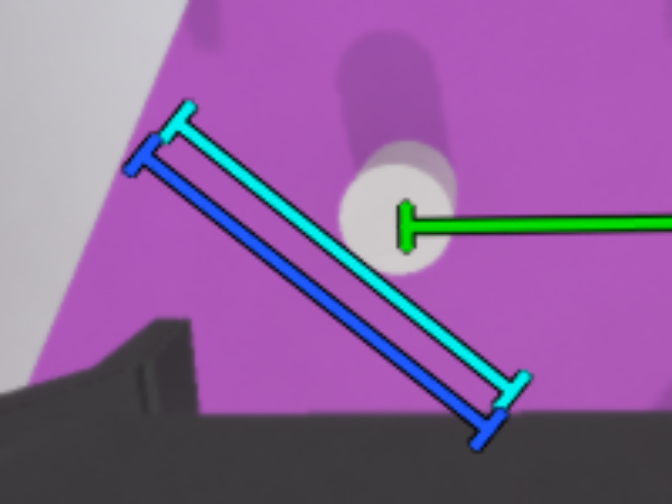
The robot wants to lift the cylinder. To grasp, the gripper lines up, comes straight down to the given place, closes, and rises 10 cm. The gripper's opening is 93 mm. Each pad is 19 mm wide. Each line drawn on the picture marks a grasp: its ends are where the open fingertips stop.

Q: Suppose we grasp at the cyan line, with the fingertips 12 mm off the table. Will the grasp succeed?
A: No
